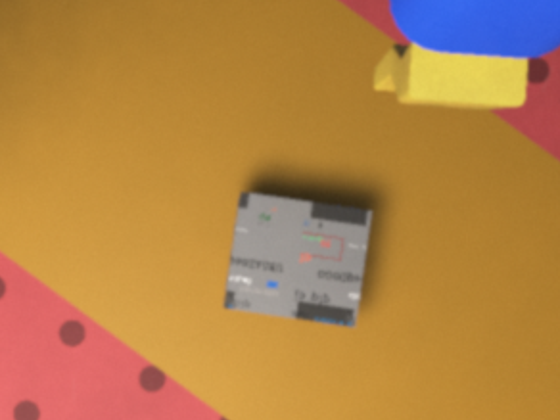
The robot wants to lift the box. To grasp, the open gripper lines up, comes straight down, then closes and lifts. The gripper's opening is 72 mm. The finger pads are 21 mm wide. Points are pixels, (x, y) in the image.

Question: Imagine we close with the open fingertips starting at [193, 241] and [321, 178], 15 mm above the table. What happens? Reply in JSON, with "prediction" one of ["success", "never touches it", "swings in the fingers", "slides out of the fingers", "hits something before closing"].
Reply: {"prediction": "slides out of the fingers"}
